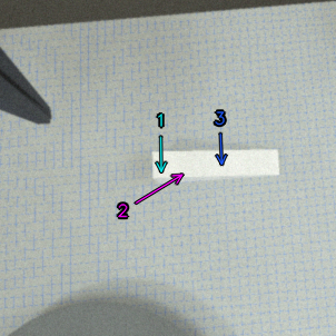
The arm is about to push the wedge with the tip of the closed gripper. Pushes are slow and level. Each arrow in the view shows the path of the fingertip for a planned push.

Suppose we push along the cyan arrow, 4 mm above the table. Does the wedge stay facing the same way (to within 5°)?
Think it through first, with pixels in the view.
The push goes from (160, 136) to (161, 171).
In the view, it goes mostly down.
The center of mass is at (202, 165).
The push's line passes left of the center of mass.
Pushing down, left of the center of mass, turns it counterclockwise.
Answer: No
